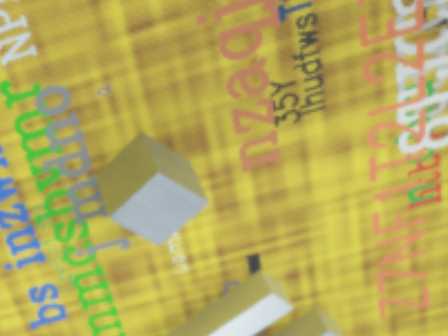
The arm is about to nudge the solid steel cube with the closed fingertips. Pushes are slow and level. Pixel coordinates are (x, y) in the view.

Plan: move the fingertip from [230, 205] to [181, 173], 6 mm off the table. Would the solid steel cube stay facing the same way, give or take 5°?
No
